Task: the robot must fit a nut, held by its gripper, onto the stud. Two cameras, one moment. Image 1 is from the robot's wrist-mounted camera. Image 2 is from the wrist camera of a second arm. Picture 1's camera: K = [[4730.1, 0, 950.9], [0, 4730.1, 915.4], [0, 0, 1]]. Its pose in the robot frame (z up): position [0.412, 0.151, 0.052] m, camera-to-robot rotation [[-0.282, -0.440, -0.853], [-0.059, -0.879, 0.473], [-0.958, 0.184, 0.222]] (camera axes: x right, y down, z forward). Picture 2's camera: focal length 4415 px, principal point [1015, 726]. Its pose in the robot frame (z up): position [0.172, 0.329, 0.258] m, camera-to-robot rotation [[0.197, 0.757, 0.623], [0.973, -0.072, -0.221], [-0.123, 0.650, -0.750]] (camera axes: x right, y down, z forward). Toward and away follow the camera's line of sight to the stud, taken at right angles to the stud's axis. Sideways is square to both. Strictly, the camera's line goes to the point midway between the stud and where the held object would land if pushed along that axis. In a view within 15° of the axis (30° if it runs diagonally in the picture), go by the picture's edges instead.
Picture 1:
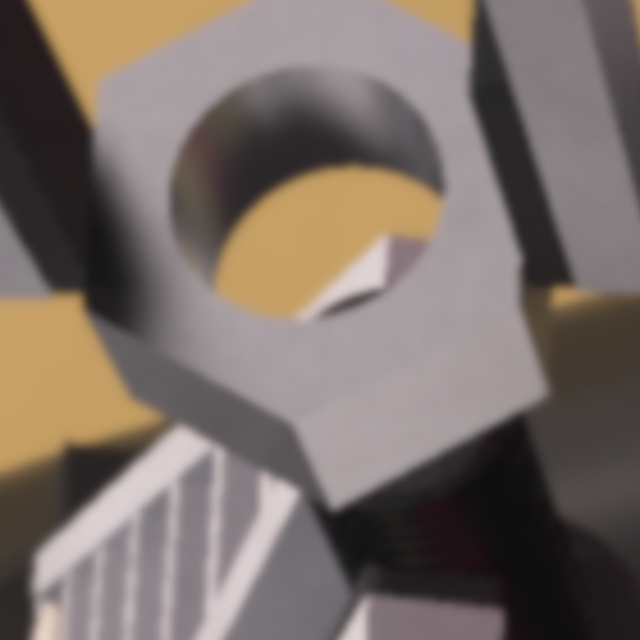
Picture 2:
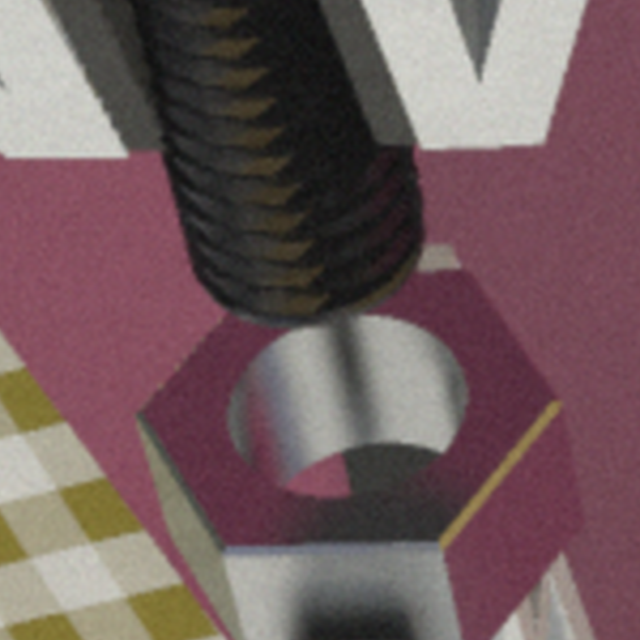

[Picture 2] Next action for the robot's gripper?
It's lined up and straight, so guide it straight on.
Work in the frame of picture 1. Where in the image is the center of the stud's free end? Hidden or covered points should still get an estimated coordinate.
[388, 392]
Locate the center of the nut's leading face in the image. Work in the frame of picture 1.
[346, 288]
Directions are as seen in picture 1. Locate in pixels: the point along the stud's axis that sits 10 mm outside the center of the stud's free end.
[345, 287]
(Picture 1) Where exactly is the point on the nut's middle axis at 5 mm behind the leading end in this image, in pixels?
[323, 232]
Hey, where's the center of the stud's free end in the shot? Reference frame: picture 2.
[310, 247]
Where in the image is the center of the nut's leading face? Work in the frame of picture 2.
[347, 404]
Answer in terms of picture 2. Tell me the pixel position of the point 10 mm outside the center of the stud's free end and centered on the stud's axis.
[348, 406]
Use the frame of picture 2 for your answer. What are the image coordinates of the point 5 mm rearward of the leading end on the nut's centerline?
[365, 479]
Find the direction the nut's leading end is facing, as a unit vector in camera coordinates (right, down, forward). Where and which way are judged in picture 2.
[-0.03, -0.60, -0.80]
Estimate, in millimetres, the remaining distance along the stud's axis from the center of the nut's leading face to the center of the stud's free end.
9.9 mm
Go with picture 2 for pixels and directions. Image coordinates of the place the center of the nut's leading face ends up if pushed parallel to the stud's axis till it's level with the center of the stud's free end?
[310, 247]
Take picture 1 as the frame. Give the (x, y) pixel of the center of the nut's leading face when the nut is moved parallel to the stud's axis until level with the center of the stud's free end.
[388, 392]
